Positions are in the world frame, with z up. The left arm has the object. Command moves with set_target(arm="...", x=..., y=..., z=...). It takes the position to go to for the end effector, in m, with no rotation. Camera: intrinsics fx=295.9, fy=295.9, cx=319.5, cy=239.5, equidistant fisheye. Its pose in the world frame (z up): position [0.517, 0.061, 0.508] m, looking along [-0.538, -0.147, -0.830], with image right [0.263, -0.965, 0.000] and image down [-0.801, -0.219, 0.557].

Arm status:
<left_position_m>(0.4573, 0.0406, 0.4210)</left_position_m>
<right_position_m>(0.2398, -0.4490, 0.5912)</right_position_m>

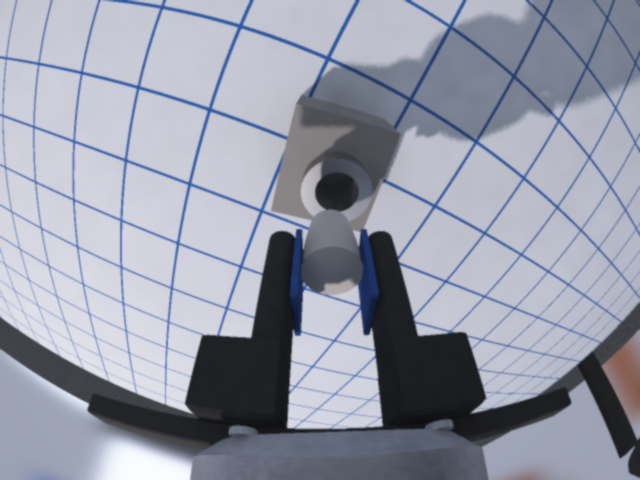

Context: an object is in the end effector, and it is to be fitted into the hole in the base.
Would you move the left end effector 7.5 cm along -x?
set_target(arm="left", x=0.3823, y=0.0406, z=0.4210)

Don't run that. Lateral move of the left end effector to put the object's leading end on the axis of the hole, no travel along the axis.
set_target(arm="left", x=0.4636, y=0.0385, z=0.4210)
